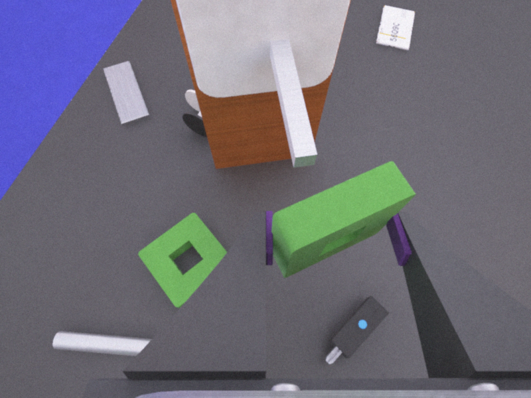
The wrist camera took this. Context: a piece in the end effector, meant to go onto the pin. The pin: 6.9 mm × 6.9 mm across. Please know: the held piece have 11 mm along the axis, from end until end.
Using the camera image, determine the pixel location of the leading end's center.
[324, 210]
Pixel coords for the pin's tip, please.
[305, 161]
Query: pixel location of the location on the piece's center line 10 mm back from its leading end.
[340, 238]
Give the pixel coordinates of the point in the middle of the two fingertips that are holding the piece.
[330, 217]
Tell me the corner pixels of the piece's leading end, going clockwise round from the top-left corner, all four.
[272, 213], [394, 158], [360, 207], [269, 250]
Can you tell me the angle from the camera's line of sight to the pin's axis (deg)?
63°
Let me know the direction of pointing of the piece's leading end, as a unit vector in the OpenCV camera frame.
[-0.43, -0.83, 0.35]
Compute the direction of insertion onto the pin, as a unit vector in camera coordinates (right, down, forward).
[-0.16, -0.91, 0.38]
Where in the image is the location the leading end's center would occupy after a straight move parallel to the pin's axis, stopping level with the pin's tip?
[313, 163]
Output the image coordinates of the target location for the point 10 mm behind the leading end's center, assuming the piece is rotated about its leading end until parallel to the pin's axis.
[331, 241]
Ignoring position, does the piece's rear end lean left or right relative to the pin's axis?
Right
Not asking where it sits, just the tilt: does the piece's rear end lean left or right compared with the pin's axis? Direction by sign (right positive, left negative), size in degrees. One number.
+16
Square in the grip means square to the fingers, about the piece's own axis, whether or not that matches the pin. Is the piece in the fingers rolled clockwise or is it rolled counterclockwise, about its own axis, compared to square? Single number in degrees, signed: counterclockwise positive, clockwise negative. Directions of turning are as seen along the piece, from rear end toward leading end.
0
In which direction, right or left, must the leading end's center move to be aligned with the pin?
Left
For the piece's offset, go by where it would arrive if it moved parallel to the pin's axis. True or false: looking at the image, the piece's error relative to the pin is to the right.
True
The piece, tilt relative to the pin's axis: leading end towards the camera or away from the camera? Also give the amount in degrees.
Towards, 3°
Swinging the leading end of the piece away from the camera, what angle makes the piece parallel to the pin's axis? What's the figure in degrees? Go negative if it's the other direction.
+3
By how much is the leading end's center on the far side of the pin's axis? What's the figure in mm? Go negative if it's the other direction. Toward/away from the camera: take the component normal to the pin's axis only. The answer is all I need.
+3
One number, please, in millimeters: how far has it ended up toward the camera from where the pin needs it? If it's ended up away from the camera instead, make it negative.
-3 mm
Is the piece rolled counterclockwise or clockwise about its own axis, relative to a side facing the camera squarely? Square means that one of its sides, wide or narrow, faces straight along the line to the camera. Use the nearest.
Clockwise
